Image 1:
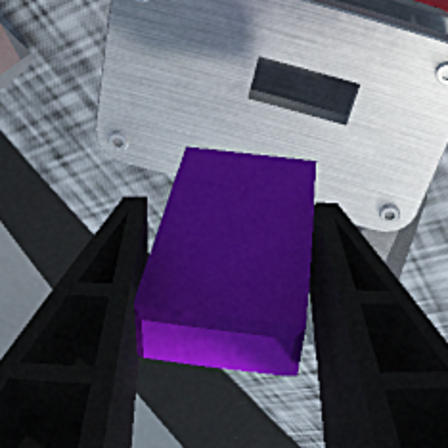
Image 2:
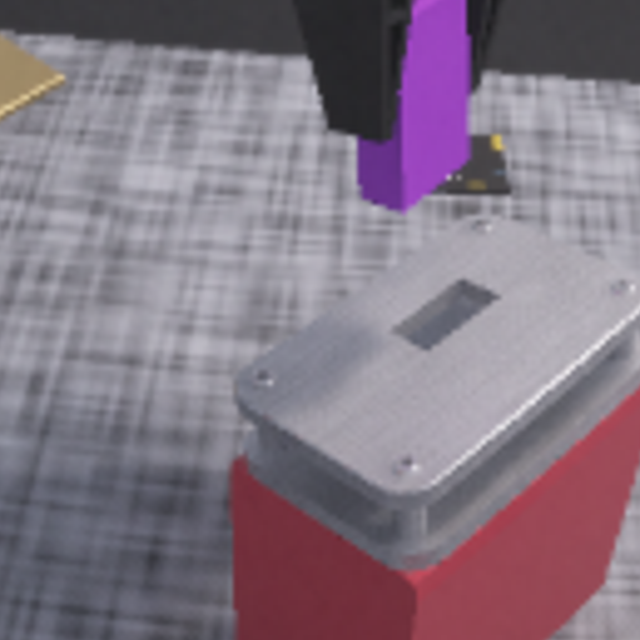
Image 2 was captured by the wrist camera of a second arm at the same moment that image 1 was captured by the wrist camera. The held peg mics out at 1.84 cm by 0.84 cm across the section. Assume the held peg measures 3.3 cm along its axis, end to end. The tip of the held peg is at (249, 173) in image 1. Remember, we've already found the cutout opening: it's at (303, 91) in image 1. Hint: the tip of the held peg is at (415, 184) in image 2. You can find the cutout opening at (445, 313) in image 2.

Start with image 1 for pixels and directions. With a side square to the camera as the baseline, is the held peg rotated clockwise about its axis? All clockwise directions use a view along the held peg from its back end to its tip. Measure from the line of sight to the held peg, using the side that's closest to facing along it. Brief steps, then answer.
Across its tip, its midline runs from (194, 167) to (305, 180)
Square to the camera, that would run from (194, 163) to (305, 184)
So it's rolled about 5° anticlockwise
Final answer: No
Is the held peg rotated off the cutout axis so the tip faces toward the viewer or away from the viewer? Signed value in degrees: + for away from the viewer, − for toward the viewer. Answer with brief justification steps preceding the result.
Tip at (249, 173)
30 mm back along its center line: (220, 326)
If it were straight, that would be at (211, 320)
The difference has a component of 3.7 px away from the viewer
At about 6.17 px/mm, that's 3.7 / 6.17 = 0.6 mm
Its back end leans asin(0.6 / 30) = 1° that way, so its tip points toward the viewer
Final answer: -1
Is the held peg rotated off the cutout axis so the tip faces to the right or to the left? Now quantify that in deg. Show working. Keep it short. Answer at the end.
Tip at (249, 173)
30 mm back along its center line: (220, 326)
If it were straight, that would be at (211, 320)
The difference has a component of 10.6 px to the right
At about 9.02 px/mm, that's 10.6 / 9.02 = 1.2 mm
Its back end leans asin(1.2 / 30) = 2° that way, so its tip points to the left
Final answer: 2° left
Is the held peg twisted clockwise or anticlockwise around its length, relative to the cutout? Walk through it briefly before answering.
Across its tip, its midline runs from (194, 167) to (305, 180)
Matched to the cutout, that would run from (195, 160) to (304, 187)
So it's rolled about 9° anticlockwise
Final answer: Anticlockwise
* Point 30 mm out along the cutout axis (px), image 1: (287, 183)
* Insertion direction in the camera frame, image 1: [0.15, -0.57, 0.81]
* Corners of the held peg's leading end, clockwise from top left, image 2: (369, 202), (426, 156), (459, 166), (402, 214)
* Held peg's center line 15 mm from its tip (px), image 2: (412, 100)
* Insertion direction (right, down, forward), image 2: [0.07, 0.89, 0.46]
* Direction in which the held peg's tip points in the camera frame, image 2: [0.03, 0.90, 0.44]
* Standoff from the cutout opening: 29.4 mm
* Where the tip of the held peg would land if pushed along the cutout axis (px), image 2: (426, 330)
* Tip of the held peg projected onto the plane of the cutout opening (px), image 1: (273, 85)
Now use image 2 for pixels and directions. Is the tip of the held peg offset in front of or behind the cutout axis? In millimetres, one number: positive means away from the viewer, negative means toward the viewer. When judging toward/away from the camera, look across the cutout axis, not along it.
-4.3
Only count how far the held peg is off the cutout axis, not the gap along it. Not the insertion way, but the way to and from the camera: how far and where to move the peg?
4.3 mm farther from the camera
